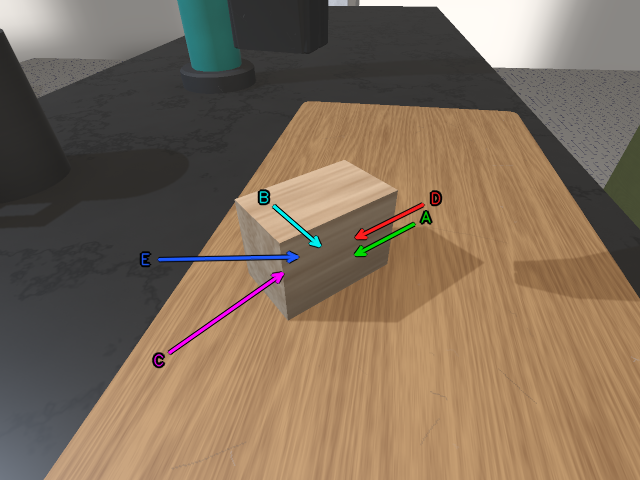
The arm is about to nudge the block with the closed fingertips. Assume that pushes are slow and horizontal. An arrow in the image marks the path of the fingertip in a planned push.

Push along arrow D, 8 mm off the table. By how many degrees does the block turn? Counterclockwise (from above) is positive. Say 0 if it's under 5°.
0
